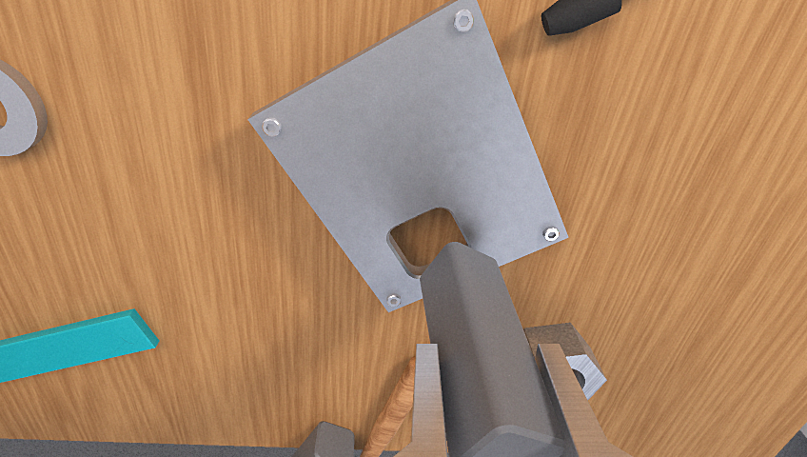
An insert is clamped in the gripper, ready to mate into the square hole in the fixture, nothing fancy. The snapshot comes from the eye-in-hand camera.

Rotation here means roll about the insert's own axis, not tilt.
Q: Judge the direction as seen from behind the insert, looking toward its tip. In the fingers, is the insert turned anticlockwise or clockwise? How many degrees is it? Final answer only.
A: 31° clockwise
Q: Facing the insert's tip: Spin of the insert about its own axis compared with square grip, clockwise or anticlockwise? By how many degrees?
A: 31° anticlockwise
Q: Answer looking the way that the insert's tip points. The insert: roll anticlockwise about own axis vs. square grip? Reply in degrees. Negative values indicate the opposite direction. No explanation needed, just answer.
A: -31
